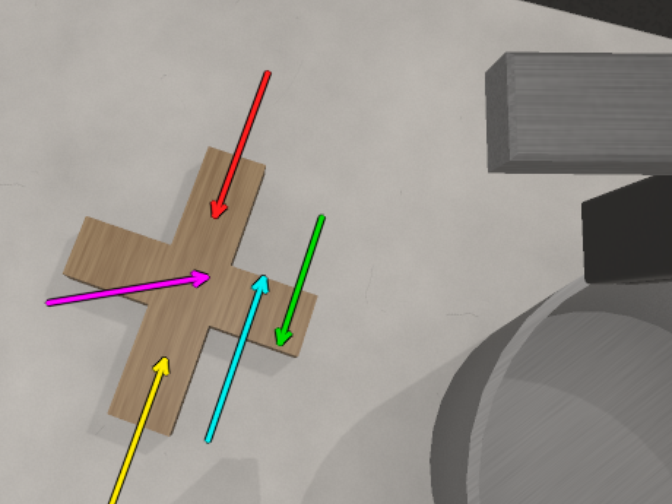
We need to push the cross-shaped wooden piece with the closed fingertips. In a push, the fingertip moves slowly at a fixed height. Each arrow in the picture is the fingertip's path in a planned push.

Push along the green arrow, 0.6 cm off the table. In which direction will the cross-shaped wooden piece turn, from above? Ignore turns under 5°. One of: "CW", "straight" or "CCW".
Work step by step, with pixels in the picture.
The push goes from (321, 217) to (280, 343).
In the picture, it goes mostly down.
The center of mass is at (190, 287).
The push's line passes right of the center of mass.
Pushing down, right of the center of mass, turns it clockwise.
Answer: CW
